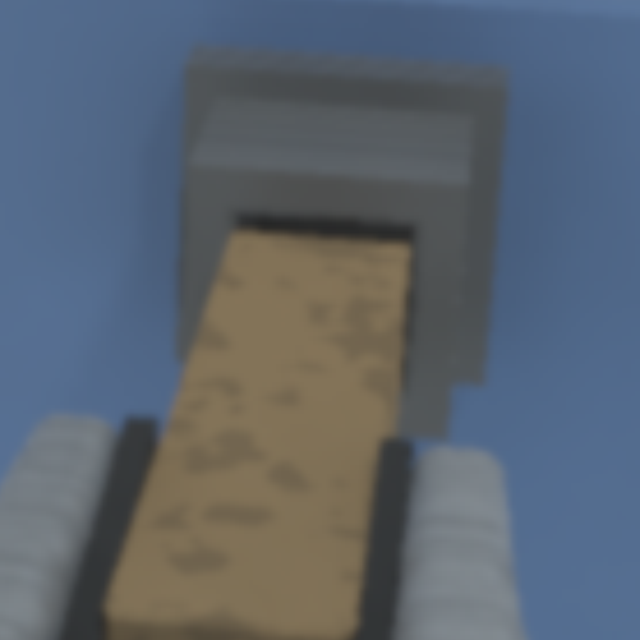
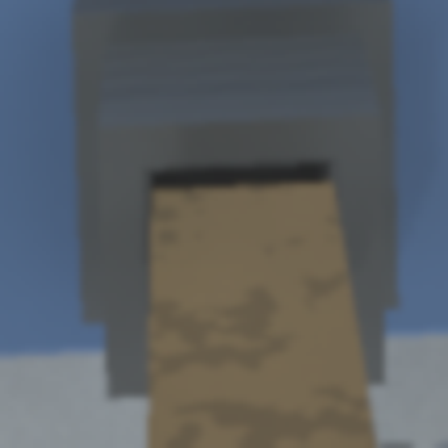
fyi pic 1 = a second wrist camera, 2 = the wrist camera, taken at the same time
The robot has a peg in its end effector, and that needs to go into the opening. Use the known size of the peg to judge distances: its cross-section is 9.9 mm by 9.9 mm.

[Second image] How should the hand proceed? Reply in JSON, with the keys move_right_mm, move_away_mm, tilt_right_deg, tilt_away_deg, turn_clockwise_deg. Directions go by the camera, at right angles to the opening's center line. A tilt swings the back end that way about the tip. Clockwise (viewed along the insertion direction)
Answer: {"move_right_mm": 0.0, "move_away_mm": 0.1, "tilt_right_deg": 0, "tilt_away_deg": 0, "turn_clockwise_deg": 0}
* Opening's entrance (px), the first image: (320, 304)
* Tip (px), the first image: (316, 318)
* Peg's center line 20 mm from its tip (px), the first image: (282, 470)
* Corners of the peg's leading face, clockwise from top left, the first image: (232, 230), (409, 243), (398, 406), (226, 391)
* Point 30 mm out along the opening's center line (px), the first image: (265, 543)
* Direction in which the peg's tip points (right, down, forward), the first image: [0.11, -0.34, 0.93]
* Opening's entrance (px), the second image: (243, 257)
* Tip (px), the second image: (245, 271)
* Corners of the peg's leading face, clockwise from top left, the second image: (152, 189), (332, 180), (336, 353), (157, 362)
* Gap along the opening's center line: 2.0 mm
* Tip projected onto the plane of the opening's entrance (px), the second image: (243, 255)
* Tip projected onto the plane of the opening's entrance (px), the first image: (319, 306)
